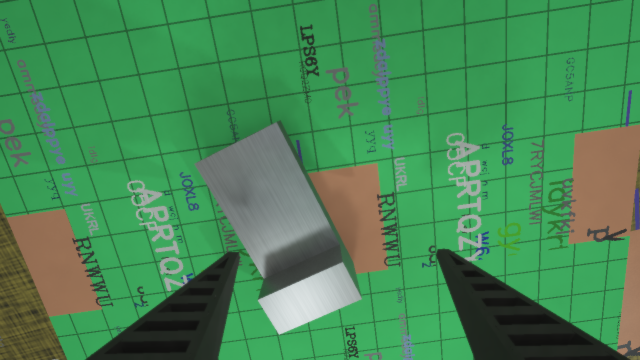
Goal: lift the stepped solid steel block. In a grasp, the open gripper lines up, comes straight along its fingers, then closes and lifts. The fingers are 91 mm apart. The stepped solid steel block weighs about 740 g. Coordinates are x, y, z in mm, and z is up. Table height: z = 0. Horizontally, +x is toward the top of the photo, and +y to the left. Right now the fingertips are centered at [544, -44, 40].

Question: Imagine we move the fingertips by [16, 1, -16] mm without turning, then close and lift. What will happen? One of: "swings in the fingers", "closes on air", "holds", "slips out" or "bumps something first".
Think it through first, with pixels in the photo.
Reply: Open fingertips: [241, 209] and [425, 207]
Their height above the table: 24 mm
Way in: clear.
Between the pads: nothing. They close 7 mm short of it.
Answer: closes on air
